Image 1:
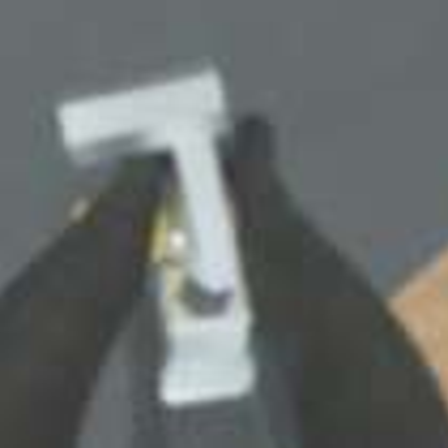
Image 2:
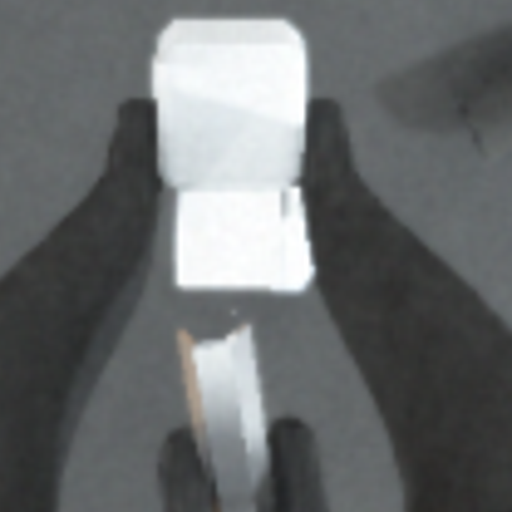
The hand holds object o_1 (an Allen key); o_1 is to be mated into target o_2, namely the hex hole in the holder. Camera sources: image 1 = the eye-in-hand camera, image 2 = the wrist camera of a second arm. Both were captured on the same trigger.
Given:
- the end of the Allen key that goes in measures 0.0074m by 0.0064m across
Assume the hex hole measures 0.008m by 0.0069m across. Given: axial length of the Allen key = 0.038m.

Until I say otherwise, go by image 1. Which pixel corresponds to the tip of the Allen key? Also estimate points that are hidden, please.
(220, 268)
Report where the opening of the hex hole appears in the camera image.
(205, 293)
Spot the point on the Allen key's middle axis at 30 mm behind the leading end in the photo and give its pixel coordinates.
(189, 128)
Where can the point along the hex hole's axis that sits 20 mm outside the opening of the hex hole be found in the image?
(208, 220)
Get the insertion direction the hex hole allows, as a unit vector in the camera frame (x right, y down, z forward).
[-0.05, 0.49, 0.87]
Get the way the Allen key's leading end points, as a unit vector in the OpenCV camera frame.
[0.09, 0.54, 0.84]
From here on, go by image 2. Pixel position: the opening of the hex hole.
(231, 268)
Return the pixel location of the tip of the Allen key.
(212, 325)
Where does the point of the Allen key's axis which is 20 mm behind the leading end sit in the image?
(238, 484)
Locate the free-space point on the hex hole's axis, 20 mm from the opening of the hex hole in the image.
(231, 443)
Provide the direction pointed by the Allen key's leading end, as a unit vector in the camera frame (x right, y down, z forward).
[-0.12, -0.90, -0.43]
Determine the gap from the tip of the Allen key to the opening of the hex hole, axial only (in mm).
6.4 mm
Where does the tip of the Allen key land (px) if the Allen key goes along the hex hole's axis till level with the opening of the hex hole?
(212, 267)
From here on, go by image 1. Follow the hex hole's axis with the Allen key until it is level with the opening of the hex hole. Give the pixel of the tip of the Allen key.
(218, 289)
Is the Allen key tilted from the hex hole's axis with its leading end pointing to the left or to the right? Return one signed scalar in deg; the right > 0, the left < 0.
+8
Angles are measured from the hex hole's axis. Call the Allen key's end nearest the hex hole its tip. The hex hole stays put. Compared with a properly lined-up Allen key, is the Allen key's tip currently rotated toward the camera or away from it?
The tip is rotated 3° toward the camera.
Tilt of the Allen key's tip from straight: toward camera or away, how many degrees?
Toward, 3°
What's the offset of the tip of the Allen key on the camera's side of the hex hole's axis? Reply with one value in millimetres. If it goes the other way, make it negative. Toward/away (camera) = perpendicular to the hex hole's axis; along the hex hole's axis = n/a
-0.7
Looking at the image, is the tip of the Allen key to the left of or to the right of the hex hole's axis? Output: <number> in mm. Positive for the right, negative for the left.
+1.8
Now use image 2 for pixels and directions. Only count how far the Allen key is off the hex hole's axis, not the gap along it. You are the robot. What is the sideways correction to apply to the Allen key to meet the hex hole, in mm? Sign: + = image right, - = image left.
+1.9 mm
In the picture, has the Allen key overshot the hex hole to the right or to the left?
It has overshot to the left.
